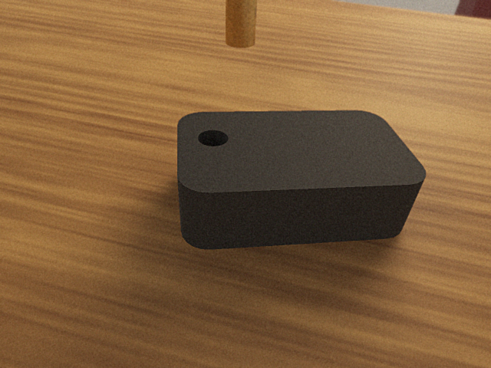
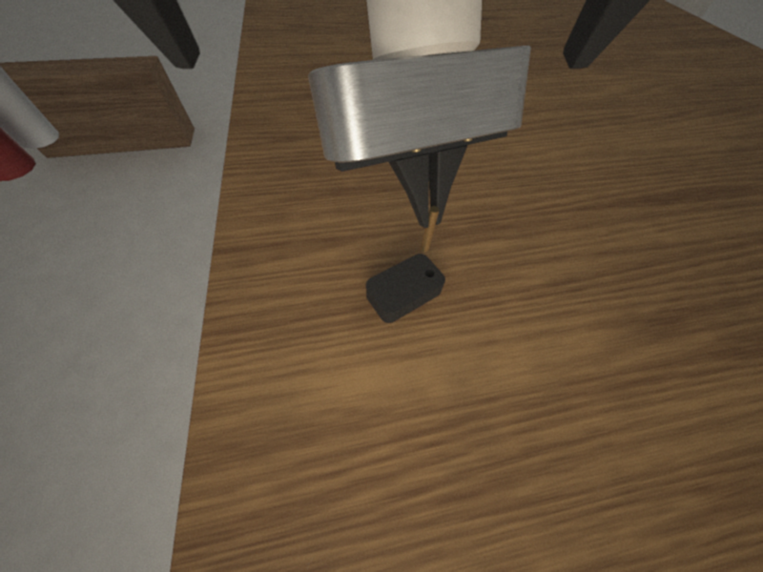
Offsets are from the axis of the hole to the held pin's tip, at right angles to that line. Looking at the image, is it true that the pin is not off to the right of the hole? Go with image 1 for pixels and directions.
No

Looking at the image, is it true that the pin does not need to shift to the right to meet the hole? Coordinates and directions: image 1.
Yes

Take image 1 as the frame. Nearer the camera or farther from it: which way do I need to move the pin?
Farther from it.

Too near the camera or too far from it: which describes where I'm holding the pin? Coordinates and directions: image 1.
Too near the camera.

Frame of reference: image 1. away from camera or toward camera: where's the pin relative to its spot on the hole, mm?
toward camera, 6.9 mm
